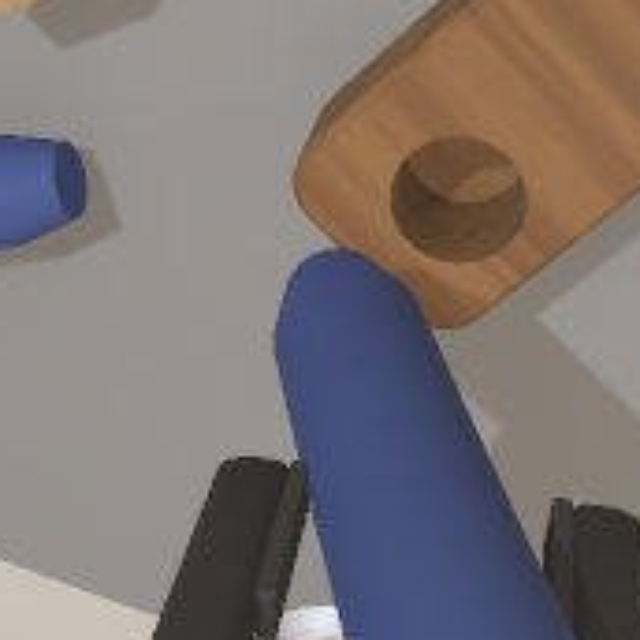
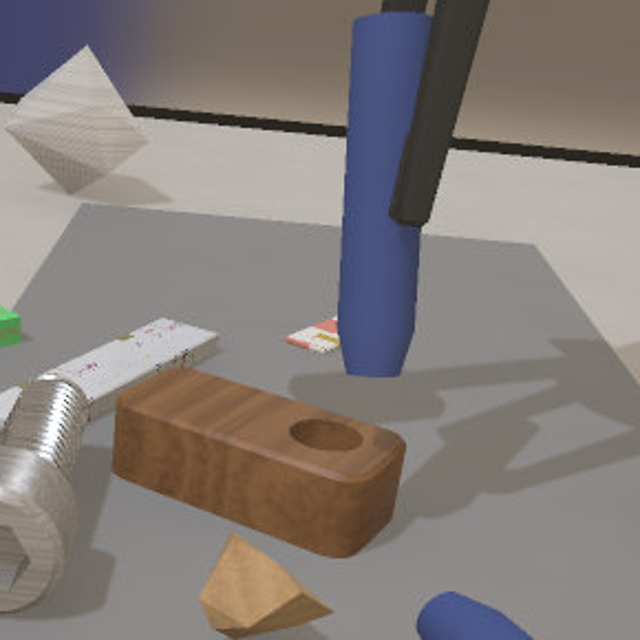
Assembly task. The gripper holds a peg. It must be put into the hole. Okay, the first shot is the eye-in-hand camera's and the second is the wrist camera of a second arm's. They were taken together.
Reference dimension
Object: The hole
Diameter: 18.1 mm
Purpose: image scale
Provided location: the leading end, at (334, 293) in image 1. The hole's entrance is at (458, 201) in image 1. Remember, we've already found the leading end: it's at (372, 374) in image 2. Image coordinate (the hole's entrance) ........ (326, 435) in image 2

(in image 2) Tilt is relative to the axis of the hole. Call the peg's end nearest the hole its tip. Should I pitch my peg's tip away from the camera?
Yes.
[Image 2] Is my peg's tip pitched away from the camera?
No.
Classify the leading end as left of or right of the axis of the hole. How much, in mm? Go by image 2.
right, 8.3 mm
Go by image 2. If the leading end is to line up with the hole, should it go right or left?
left
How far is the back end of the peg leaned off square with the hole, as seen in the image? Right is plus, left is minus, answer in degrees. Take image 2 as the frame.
-6°
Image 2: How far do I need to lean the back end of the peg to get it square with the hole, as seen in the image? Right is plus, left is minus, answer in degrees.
6°
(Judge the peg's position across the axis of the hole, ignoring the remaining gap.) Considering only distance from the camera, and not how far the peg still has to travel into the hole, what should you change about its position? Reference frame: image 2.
Move it farther from the camera
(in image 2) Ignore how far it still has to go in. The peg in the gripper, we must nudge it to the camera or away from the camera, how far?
Away from the camera, 10.7 mm.
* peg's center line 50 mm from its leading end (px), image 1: (432, 574)
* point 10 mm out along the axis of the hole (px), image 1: (453, 233)
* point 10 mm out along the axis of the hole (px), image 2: (332, 397)
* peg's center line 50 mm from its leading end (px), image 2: (385, 148)
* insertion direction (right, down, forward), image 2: [-0.05, 0.89, 0.45]
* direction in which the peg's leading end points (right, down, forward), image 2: [-0.02, 0.99, 0.16]
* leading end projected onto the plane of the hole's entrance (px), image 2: (357, 459)
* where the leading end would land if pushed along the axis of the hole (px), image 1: (358, 217)
